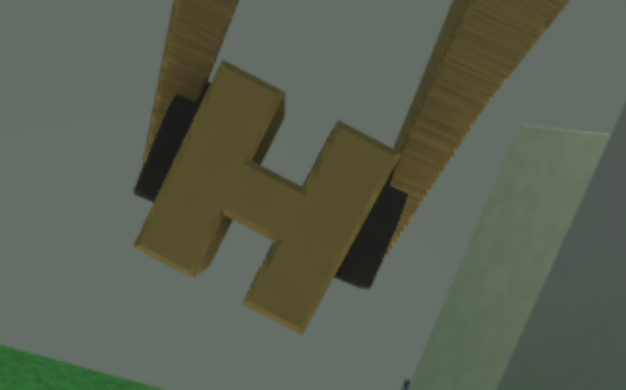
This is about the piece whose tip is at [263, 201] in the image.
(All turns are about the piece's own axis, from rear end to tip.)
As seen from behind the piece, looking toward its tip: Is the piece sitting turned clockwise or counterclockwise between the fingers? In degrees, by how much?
4° counterclockwise
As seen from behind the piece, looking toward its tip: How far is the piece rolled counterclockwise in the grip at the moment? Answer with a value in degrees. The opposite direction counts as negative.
+4
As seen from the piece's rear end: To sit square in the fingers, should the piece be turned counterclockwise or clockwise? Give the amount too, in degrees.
4° clockwise
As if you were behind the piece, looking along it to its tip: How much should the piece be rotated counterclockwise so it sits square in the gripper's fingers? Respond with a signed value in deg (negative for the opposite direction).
-4
